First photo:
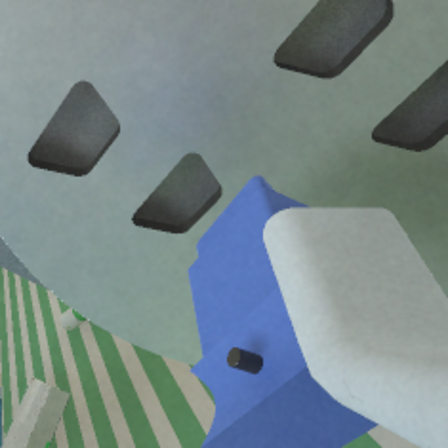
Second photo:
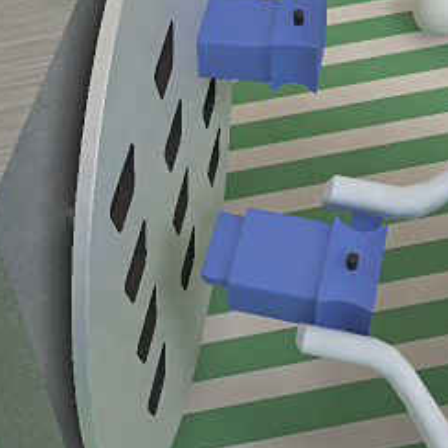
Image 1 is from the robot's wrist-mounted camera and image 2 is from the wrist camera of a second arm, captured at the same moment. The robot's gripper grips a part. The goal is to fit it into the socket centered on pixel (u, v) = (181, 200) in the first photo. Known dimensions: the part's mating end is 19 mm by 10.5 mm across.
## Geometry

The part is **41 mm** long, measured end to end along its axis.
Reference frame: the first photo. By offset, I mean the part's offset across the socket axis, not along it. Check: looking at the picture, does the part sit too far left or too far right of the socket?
Too far right
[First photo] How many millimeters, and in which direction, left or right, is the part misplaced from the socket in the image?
11 mm, right
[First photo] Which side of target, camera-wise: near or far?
Near.
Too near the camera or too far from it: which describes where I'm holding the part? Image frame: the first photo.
Too near the camera.
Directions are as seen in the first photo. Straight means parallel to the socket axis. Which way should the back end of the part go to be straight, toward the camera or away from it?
Toward the camera, by 5°.
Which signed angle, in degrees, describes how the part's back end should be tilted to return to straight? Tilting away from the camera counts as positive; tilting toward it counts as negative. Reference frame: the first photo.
-5°
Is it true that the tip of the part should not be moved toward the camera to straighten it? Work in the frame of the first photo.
Yes
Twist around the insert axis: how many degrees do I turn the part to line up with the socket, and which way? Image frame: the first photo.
7°, clockwise
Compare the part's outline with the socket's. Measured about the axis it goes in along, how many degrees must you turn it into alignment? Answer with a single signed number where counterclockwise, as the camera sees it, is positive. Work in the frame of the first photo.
-7 degrees
